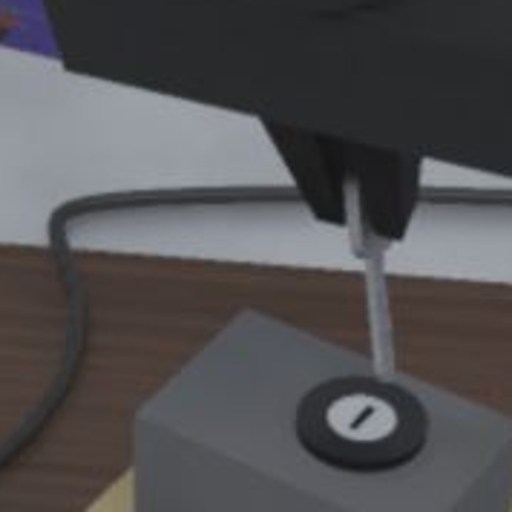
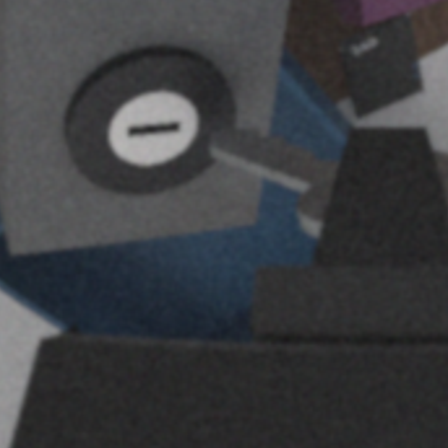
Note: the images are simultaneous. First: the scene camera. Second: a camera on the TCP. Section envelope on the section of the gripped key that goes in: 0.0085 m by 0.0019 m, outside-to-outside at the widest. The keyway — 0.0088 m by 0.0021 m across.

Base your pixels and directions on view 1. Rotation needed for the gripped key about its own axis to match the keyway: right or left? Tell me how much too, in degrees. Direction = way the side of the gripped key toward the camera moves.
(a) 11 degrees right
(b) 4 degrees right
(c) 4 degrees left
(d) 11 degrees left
d

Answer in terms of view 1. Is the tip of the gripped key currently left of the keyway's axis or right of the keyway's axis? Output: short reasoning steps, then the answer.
Tip at (387, 381), keyway at (362, 417)
Gap along the axis ≈ 3.3 mm
Pushed straight in, it lands at (386, 393)
Its miss has a component of 21.9 px right
Scale that way ≈ 4.67 px/mm
Offset = 21.9 / 4.67 = 4.7 mm
Answer: Right

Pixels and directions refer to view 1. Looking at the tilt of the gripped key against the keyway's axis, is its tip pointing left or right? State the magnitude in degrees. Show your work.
Tip at (387, 381)
30 mm back along its center line: (373, 244)
If it were straight, that would be at (396, 269)
The difference has a component of 24.9 px left
At about 4.75 px/mm, that's 24.9 / 4.75 = 5.2 mm
Its tail end leans asin(5.2 / 30) = 10° that way, so its tip points right
Answer: Right, 10 degrees

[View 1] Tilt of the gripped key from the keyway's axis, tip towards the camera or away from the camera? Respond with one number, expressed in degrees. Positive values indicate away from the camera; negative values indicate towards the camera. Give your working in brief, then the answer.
If it were straight, the gripped key would be seen about 51° from end-on
It's seen about 77° from end-on
Its tail end leans 77 - 51 = 26° away from the camera, so its tip points towards the camera
Answer: -26

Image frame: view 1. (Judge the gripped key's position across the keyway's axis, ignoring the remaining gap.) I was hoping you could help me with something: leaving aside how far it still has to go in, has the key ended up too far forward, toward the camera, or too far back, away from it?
back

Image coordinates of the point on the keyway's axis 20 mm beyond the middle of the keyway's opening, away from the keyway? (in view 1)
(367, 344)

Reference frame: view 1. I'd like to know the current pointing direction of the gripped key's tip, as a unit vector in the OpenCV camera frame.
[0.10, 0.99, 0.14]

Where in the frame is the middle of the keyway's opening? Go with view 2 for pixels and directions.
(153, 129)

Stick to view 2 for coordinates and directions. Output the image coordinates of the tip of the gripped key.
(219, 135)

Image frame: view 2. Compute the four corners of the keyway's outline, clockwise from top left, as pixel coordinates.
(127, 126), (180, 121), (179, 131), (126, 136)

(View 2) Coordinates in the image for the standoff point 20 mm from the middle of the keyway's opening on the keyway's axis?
(189, 210)

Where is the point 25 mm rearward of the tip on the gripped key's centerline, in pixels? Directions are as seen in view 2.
(324, 173)

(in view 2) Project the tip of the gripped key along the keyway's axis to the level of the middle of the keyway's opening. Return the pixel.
(213, 123)

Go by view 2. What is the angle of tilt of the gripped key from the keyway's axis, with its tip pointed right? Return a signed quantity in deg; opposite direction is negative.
-25

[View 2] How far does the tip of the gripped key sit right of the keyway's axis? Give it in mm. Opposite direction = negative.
+9.2

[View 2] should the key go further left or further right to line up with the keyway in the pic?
further left
